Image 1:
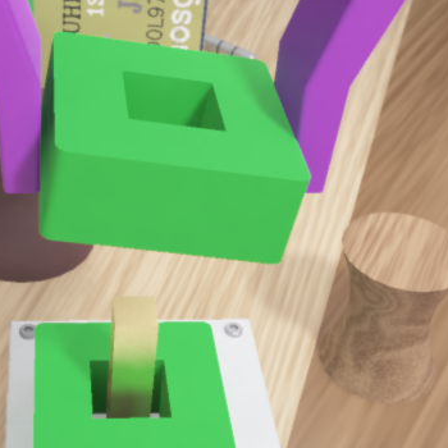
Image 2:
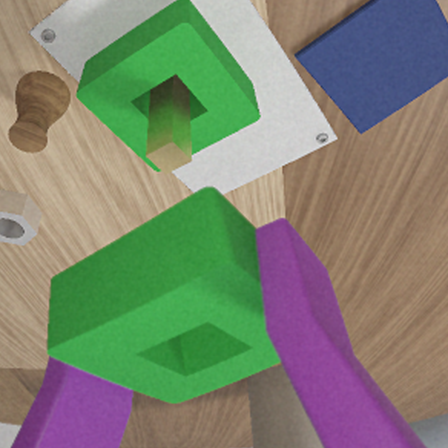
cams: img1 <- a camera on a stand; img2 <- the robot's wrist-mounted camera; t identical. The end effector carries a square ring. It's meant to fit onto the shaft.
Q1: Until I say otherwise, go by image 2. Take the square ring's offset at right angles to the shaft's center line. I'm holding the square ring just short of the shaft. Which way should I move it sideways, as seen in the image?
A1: Left.
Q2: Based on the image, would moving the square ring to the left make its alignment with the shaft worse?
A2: No
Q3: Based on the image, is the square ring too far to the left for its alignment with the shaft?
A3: No
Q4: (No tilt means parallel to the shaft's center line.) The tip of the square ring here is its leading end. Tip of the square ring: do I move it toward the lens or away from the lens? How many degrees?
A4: Toward the lens, 5.2°
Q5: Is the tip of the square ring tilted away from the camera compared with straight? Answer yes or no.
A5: yes
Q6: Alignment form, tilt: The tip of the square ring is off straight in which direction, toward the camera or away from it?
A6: The tip is off straight by 5.2° away from the camera.
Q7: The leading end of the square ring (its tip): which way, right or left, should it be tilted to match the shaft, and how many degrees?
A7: Right, 6.4°
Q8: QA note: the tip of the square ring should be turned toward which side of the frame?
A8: Right
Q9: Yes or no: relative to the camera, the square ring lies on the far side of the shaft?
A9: Yes
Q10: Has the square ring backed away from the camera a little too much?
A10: Yes
